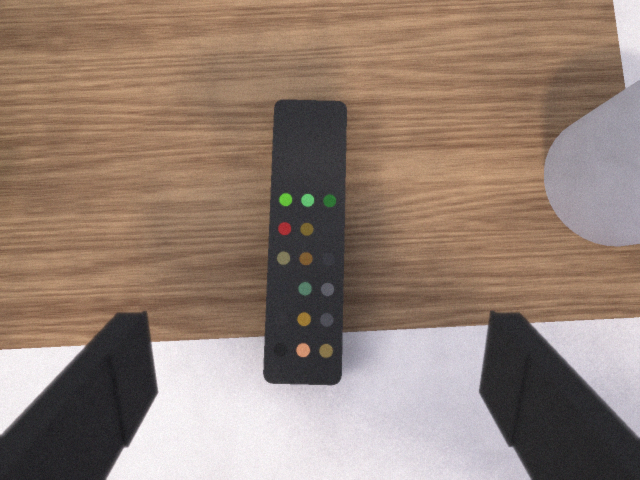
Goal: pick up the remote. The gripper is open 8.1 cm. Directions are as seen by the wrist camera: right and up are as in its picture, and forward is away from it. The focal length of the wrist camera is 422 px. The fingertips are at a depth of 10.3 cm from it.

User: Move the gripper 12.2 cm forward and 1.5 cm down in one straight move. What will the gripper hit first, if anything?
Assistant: Nothing

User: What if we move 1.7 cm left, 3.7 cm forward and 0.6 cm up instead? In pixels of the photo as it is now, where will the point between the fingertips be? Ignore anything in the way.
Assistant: [268, 305]

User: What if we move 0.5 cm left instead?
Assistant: [299, 352]
